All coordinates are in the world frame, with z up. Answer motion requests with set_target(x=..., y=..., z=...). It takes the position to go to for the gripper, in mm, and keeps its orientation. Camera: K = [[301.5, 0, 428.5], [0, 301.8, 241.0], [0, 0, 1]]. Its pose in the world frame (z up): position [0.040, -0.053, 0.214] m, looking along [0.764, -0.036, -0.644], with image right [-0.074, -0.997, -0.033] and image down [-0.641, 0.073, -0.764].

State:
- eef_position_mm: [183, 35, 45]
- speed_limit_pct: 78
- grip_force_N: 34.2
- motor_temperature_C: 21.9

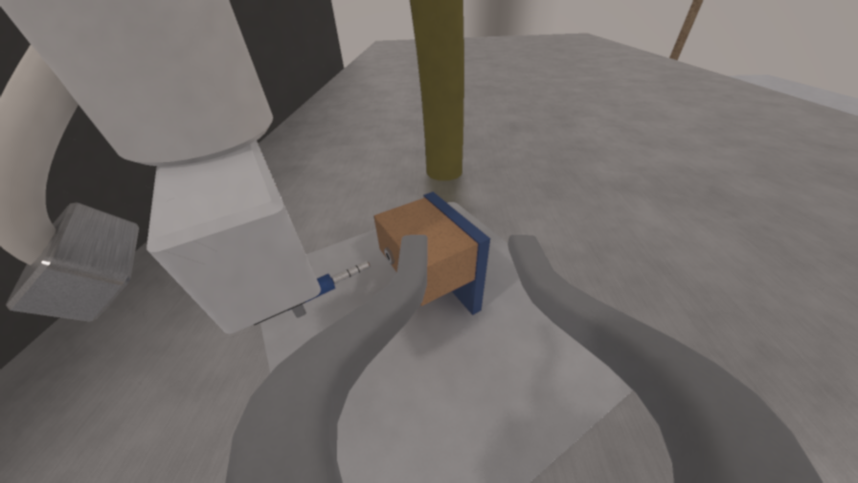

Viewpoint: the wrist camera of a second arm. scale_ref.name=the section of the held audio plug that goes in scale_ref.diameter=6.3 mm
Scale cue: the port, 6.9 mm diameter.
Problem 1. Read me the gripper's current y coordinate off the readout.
35
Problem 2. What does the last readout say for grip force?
34.2 N
